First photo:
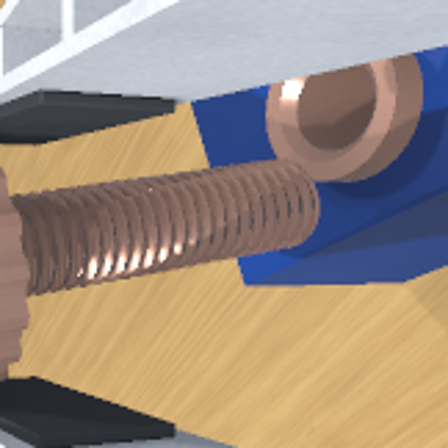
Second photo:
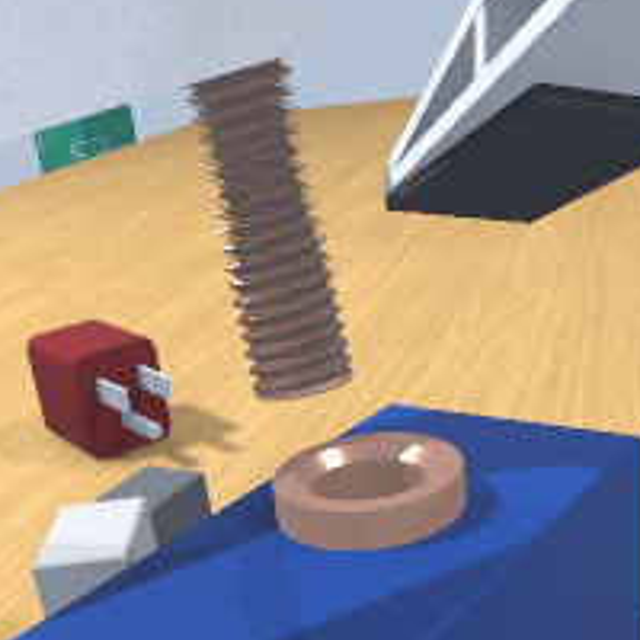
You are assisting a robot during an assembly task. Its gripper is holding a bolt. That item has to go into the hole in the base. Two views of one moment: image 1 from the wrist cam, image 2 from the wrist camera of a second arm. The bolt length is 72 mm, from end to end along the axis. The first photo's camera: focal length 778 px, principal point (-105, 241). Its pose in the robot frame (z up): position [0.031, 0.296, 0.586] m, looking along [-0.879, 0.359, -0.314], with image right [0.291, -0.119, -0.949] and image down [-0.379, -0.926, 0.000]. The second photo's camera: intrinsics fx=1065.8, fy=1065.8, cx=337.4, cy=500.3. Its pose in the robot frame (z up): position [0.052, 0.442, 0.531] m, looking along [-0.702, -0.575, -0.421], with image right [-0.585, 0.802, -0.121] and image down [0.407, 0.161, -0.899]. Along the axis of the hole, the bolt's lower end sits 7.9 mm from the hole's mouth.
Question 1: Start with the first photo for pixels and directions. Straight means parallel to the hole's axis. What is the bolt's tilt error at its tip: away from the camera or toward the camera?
The tip is off by 2° away from the camera.
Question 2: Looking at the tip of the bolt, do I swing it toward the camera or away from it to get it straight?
Toward
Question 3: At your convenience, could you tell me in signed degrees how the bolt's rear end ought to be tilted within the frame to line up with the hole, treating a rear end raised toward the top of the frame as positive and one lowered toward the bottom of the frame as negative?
+8°
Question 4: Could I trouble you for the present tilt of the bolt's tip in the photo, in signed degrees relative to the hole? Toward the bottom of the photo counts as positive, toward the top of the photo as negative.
-8°
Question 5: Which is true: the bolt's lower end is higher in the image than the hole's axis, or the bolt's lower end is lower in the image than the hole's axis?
Lower
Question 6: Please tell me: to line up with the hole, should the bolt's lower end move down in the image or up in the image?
Up
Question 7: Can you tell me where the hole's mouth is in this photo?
(325, 103)
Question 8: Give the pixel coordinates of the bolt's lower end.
(284, 202)
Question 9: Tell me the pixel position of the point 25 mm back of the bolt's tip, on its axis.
(164, 222)
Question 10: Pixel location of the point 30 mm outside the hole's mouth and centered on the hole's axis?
(182, 93)
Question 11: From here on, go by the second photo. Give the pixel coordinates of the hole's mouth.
(366, 469)
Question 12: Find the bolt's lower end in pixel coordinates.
(305, 386)
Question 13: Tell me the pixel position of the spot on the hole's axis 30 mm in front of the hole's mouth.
(341, 256)
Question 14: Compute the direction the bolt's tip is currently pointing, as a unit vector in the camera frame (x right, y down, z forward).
[0.20, 0.93, 0.31]
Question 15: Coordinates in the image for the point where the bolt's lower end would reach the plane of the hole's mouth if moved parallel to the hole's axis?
(312, 435)
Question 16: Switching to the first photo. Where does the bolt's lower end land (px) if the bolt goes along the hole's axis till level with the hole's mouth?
(319, 203)
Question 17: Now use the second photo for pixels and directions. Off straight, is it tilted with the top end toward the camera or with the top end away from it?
Top away
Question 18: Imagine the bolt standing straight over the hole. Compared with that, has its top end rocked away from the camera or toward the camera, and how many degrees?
Away from the camera, 7 degrees.
